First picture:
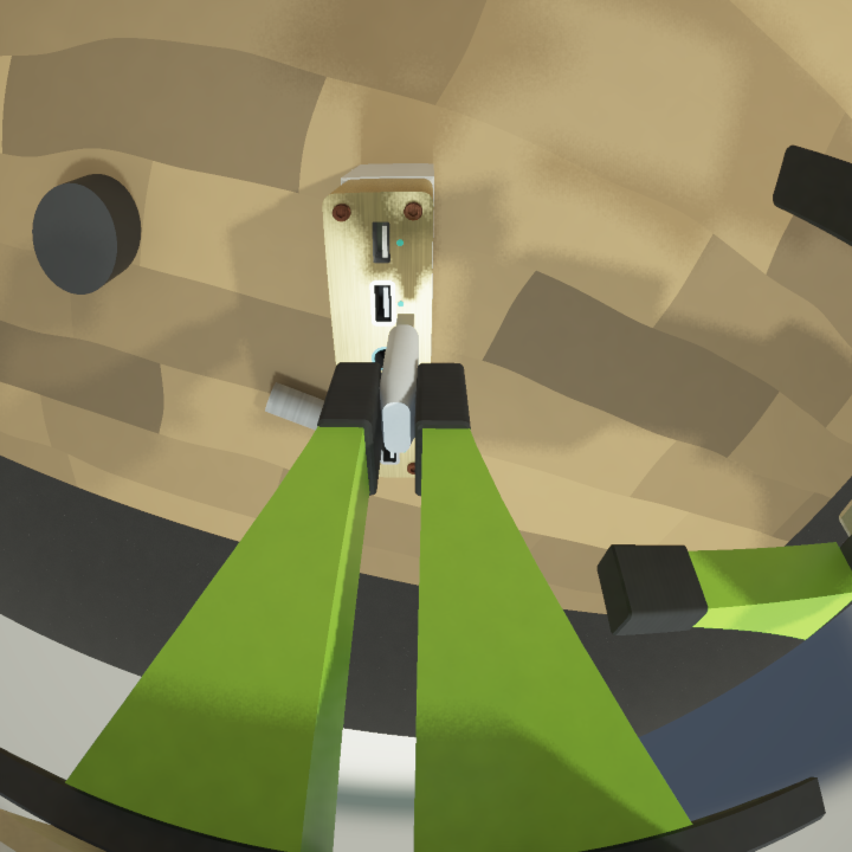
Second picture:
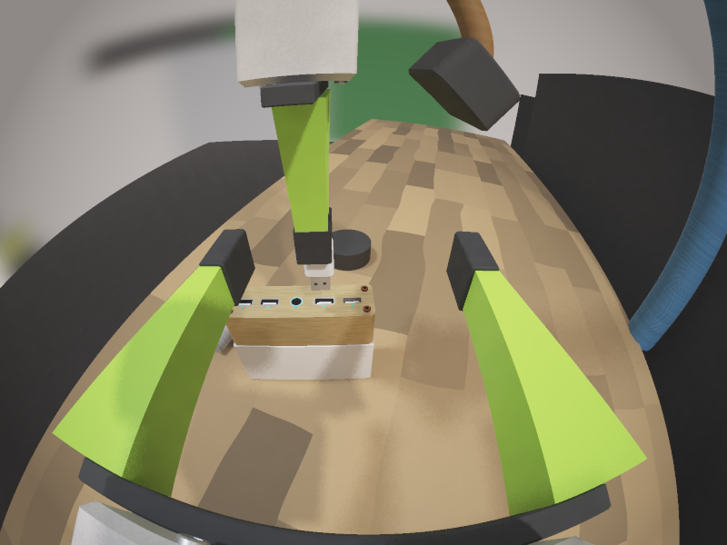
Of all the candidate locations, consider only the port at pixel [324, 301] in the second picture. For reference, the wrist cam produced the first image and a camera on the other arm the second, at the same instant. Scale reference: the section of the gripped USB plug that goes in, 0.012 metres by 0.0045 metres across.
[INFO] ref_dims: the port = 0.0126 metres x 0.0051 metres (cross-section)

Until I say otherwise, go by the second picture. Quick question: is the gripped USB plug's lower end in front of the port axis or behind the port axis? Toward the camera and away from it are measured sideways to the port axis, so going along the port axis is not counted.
in front
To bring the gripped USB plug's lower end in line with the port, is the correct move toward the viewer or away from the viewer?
away
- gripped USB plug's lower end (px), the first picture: (406, 333)
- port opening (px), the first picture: (383, 303)
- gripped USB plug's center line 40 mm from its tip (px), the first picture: (397, 426)
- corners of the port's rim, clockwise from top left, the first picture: (373, 284), (391, 284), (392, 322), (375, 322)
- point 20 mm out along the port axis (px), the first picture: (376, 332)
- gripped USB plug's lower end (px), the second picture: (320, 288)
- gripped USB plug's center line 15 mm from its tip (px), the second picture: (319, 269)
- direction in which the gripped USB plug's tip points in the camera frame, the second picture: [-0.03, 0.77, 0.64]
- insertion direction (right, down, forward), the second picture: [-0.03, 0.77, 0.64]
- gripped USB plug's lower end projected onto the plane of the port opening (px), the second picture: (322, 309)
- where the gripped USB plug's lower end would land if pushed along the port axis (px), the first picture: (409, 305)
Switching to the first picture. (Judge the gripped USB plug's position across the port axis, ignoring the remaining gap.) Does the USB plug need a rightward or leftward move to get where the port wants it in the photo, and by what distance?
Leftward, 7.8 mm
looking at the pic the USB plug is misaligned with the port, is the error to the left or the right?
to the right
